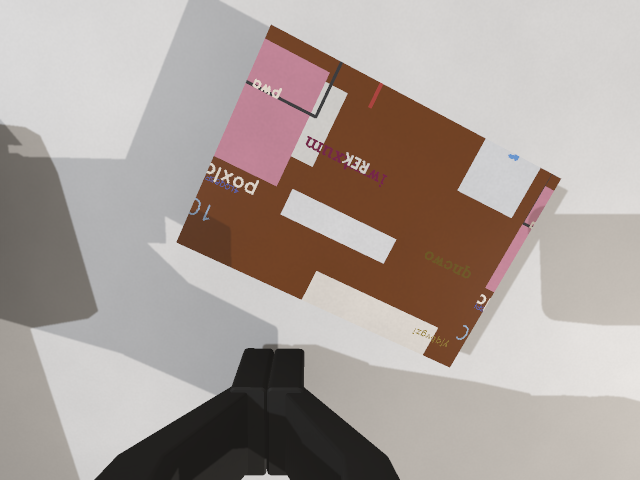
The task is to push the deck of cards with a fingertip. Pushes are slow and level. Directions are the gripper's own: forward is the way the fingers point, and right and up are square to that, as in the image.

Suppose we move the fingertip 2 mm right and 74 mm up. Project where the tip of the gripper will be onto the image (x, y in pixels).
(283, 148)

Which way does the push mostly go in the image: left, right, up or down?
up

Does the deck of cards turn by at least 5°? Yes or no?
Yes
